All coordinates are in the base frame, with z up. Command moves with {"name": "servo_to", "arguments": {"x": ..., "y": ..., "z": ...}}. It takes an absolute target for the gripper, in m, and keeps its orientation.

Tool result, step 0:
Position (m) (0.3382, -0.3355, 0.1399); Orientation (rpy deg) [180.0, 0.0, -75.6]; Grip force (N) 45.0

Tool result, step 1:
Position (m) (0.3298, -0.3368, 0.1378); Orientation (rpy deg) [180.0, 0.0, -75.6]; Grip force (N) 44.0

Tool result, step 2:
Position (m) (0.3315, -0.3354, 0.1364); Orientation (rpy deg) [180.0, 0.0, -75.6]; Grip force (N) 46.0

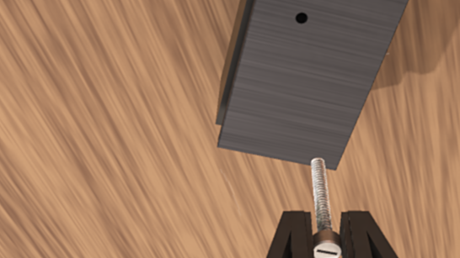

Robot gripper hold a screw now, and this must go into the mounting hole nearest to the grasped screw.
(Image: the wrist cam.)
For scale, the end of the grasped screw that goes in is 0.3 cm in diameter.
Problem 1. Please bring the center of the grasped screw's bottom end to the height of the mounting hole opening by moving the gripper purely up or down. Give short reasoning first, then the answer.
Now at (0.3315, -0.3354, 0.1364)
Move by (0.0000, 0.0000, -0.0675)
x: 0.3315 + 0.0000 = 0.3315
y: -0.3354 + 0.0000 = -0.3354
z: 0.1364 - 0.0675 = 0.0689
=> {"name": "servo_to", "arguments": {"x": 0.3315, "y": -0.3354, "z": 0.0689}}

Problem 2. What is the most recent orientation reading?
[180.0, 0.0, -75.6]

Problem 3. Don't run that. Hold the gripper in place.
{"name": "servo_to", "arguments": {"x": 0.3315, "y": -0.3354, "z": 0.1364}}

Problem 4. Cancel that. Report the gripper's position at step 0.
(0.3382, -0.3355, 0.1399)
